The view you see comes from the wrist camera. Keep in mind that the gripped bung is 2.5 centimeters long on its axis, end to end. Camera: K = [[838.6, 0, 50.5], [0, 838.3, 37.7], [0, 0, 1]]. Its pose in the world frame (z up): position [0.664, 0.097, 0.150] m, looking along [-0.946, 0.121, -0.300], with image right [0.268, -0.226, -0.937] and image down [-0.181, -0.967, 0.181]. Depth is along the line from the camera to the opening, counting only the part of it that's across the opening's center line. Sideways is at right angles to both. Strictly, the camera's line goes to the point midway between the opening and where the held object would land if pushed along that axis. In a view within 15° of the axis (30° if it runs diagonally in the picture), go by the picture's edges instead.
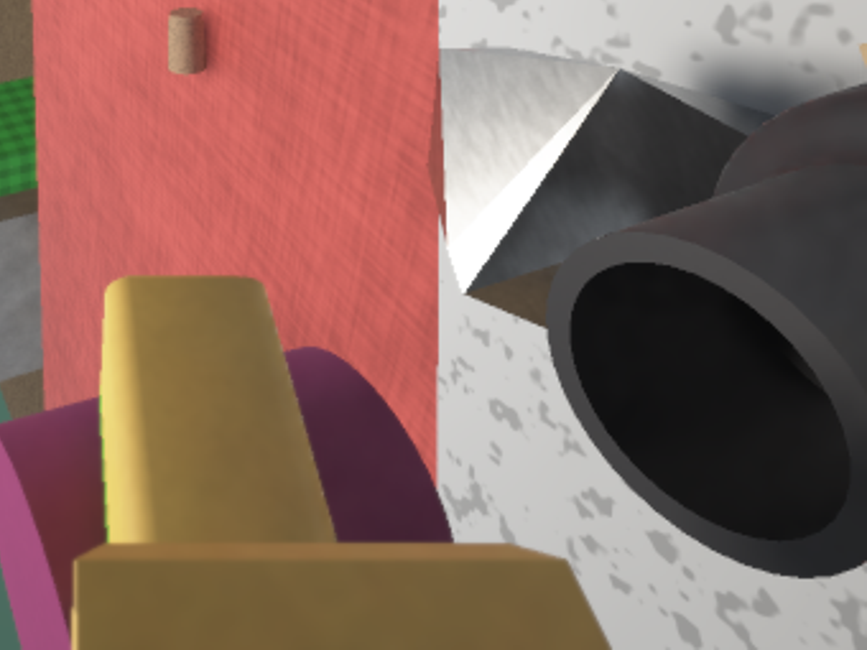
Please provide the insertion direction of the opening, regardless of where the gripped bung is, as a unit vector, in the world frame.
[0.00, 0.00, -1.00]

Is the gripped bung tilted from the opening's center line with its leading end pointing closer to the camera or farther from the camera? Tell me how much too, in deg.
0.0 degrees

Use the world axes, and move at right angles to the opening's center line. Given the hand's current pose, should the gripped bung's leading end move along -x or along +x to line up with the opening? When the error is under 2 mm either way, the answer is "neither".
neither

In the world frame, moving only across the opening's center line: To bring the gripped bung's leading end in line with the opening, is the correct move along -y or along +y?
-y

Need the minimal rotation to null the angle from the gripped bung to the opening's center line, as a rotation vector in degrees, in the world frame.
[0, 0, 0]
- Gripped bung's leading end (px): (355, 483)
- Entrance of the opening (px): (689, 394)
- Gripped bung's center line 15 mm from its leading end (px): (171, 558)
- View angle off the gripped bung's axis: 62.8 degrees
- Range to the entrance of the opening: 9.4 cm
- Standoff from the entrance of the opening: 33 mm
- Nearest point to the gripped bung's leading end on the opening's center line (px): (366, 534)
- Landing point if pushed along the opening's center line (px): (680, 349)
